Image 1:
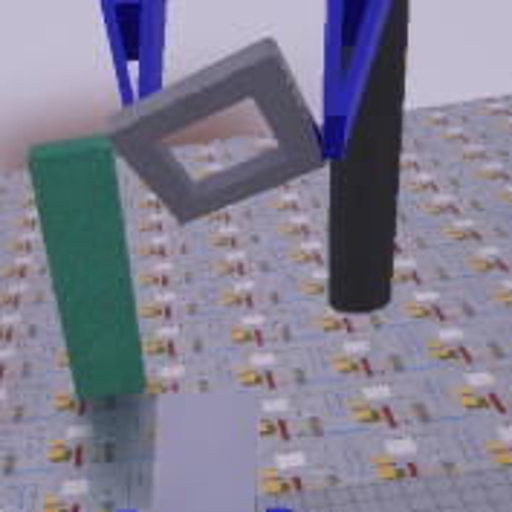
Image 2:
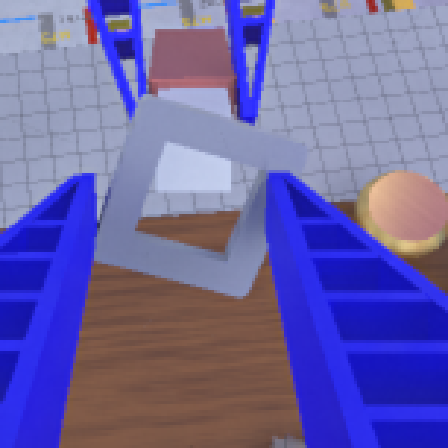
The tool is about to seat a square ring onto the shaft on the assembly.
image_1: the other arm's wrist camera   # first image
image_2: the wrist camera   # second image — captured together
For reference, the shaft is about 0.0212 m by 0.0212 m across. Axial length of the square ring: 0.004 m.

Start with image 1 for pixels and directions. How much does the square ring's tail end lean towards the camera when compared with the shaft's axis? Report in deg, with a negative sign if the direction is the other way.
-2
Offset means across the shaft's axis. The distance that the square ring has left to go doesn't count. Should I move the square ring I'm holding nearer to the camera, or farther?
I should move it farther.
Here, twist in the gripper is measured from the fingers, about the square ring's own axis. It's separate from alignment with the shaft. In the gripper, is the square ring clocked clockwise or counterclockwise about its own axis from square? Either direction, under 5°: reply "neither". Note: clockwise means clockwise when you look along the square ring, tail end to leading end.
clockwise
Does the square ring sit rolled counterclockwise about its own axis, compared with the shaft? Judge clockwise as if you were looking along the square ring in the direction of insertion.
no
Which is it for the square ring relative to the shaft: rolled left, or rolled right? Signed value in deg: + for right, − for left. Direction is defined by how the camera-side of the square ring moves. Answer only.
-20
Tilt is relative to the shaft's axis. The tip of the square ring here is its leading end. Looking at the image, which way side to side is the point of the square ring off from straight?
Right
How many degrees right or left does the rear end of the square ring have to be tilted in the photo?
8° right.
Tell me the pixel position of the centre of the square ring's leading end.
(221, 151)
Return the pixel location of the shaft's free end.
(211, 409)
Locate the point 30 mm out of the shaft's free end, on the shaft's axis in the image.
(216, 280)
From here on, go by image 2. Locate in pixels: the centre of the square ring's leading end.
(194, 197)
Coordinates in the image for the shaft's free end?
(193, 156)
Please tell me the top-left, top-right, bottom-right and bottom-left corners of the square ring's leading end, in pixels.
(141, 90), (306, 140), (241, 290), (87, 251)
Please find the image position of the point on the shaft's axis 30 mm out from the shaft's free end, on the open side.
(195, 195)
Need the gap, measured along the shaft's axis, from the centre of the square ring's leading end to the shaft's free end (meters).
0.054
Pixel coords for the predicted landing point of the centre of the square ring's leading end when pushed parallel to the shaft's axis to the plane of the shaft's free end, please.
(191, 124)
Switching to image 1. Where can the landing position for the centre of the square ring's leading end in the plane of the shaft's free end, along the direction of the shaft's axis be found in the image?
(211, 394)
